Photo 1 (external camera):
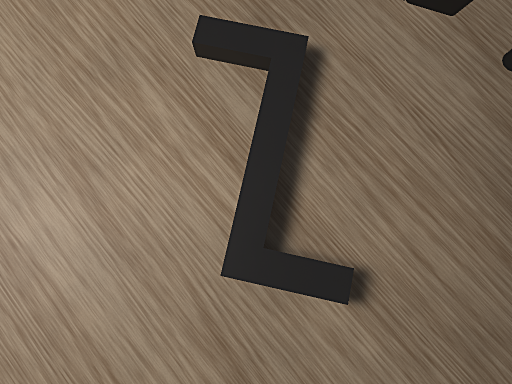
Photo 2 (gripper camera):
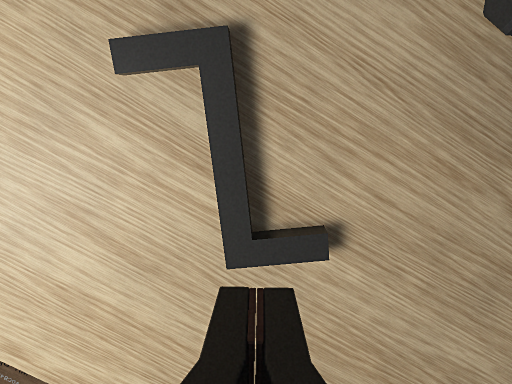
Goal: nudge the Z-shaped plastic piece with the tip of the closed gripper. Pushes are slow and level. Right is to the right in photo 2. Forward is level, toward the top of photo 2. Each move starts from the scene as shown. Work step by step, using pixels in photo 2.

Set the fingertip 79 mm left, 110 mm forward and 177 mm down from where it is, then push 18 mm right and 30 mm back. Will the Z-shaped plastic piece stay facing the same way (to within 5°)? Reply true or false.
Center of mass: (227, 155)
Path: (140, 12) to (169, 60)
The line of the push goes through the center of mass.
That leaves almost no lever to turn it.
Answer: true

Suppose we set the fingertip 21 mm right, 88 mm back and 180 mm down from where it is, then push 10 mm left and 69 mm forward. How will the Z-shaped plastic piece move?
Center of mass: (227, 155)
Path: (285, 282) to (274, 198)
Looking along the push, its line passes 29 mm right of the center of mass.
Pushing on the right turns it counterclockwise.
Answer: It slides, and turns counterclockwise by about 10° (seen from above).

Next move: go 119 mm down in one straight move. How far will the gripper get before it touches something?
Path of the gripper's tip: (256, 318) to (258, 197)
Height above the table: 185 mm to 65 mm
Nothing is in the way.
Answer: All the way
